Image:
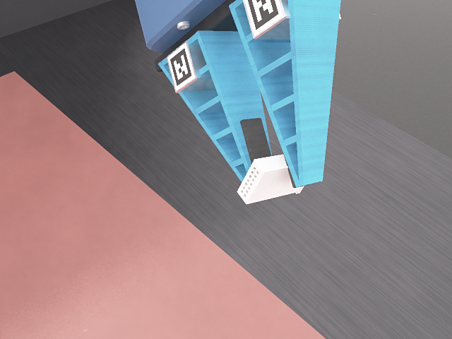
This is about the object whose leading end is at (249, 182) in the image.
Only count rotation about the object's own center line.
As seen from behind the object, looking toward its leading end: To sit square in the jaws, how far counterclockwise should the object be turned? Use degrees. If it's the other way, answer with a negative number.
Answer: 32
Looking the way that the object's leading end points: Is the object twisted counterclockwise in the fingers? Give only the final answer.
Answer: No
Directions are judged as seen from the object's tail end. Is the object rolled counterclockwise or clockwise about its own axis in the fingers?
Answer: Clockwise
